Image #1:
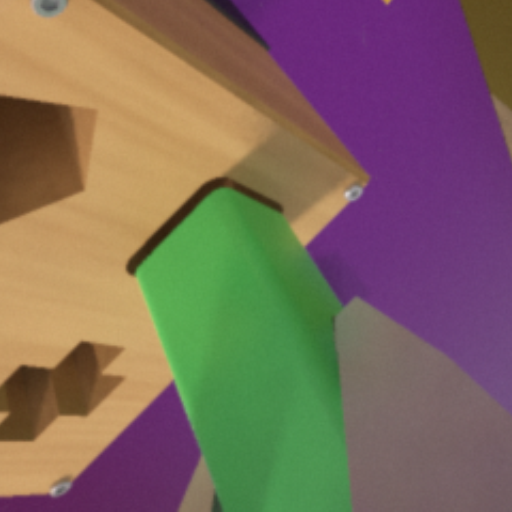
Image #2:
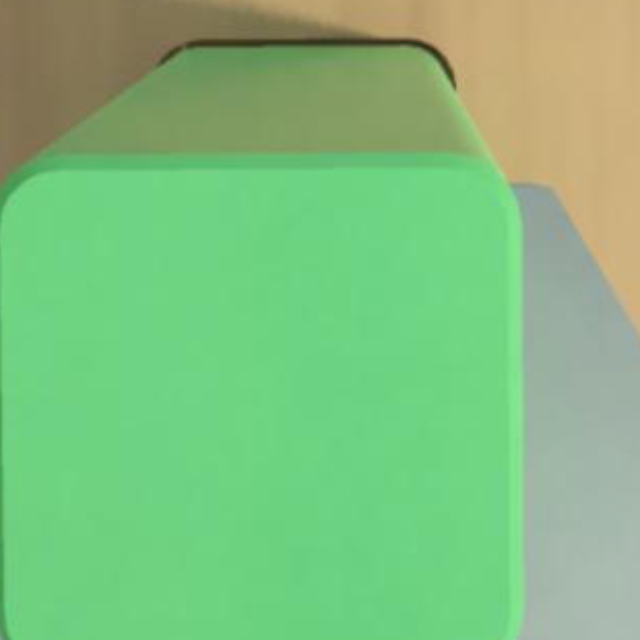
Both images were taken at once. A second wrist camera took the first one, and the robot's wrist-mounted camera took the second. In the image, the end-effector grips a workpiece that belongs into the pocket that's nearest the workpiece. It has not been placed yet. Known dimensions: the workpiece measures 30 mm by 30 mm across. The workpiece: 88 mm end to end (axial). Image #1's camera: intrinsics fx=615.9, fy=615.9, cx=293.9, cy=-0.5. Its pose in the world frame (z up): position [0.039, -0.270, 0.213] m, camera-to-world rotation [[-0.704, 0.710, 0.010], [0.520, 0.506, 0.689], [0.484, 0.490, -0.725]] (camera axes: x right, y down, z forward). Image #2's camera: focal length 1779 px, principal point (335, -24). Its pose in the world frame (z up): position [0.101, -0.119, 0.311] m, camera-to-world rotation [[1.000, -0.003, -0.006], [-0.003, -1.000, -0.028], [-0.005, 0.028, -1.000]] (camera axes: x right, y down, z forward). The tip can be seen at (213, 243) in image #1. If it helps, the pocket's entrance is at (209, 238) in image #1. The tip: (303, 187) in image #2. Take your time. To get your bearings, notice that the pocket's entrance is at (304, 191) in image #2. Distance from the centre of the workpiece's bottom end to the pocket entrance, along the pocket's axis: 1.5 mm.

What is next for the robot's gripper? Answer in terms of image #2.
It's lined up and straight, so guide it straight in.
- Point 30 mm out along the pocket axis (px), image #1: (264, 347)
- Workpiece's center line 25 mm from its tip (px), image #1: (259, 332)
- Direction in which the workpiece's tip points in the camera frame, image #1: [-0.49, -0.48, 0.73]
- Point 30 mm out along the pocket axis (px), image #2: (296, 240)
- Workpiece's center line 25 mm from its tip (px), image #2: (295, 228)
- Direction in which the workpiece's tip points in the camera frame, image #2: [0.01, -0.03, 1.00]
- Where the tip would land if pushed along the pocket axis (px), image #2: (304, 185)
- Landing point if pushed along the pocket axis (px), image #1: (211, 238)
